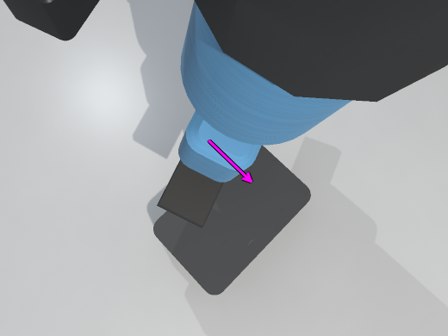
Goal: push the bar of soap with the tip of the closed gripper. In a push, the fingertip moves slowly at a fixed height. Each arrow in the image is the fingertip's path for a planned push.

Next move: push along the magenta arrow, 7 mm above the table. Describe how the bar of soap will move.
It slides, and turns clockwise by about 30° (seen from above).
